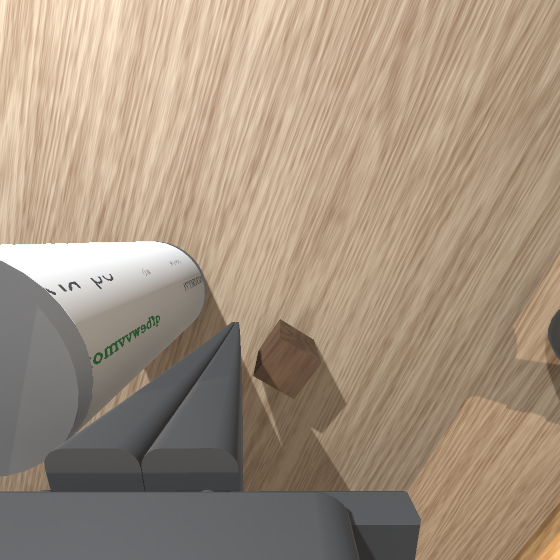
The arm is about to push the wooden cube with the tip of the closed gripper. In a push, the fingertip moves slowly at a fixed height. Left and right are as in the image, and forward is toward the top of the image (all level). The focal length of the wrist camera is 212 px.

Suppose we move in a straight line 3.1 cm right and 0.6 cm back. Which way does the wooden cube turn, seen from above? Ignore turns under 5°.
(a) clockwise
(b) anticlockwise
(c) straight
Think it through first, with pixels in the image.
The push goes from (236, 332) to (278, 340).
In the image, it goes mostly right.
The center of mass is at (286, 356).
The push's line passes above the center of mass.
Pushing right, above the center of mass, turns it clockwise.
Answer: a
